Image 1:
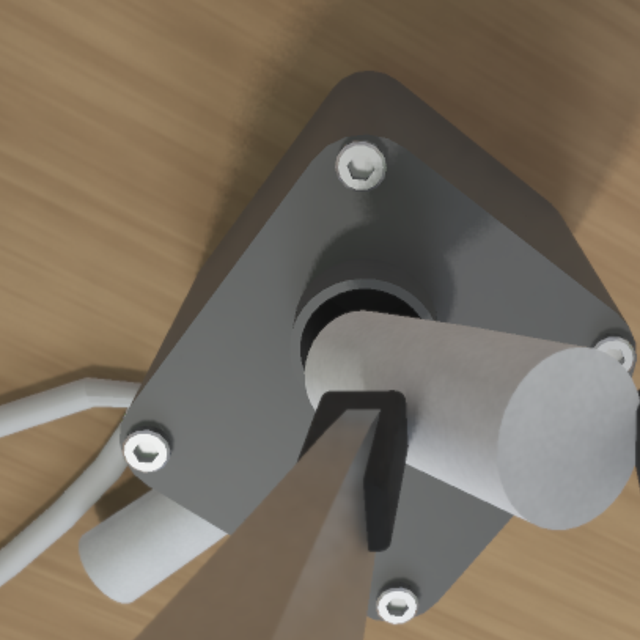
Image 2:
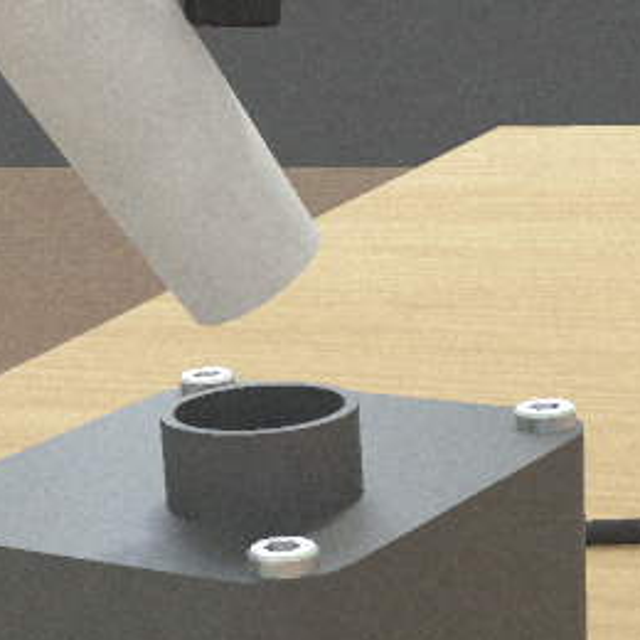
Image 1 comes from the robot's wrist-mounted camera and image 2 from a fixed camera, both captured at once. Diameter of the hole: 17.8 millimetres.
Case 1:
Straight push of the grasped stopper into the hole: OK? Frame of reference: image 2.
No. Tilt the grasped stopper's tail end 29° to the right and 12° further from the camera, pivoting on its tip. Move the grasped stopper 0.6 mm to the left and 2.4 mm further from the camera. Then guide it straight in.
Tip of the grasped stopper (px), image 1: (360, 371)
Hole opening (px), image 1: (365, 350)
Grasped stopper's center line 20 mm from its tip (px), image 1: (447, 399)
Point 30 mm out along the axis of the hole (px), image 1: (362, 442)
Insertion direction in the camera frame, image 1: [-0.10, -0.40, 0.91]
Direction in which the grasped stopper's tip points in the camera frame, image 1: [-0.59, -0.18, 0.79]
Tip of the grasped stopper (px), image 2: (256, 275)
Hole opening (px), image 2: (258, 407)
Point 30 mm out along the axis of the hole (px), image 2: (239, 110)
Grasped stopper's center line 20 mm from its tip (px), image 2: (143, 114)
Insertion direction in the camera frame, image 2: [0.09, 0.93, 0.37]
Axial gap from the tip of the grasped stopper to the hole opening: 14.1 mm
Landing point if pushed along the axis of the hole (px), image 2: (265, 412)
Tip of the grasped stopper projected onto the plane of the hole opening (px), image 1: (361, 334)
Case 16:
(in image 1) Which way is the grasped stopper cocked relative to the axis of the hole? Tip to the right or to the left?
Left
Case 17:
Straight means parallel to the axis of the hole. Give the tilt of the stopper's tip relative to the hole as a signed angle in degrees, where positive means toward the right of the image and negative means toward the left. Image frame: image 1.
-29°
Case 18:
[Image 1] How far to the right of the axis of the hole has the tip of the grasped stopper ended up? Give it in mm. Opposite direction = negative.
-0.6
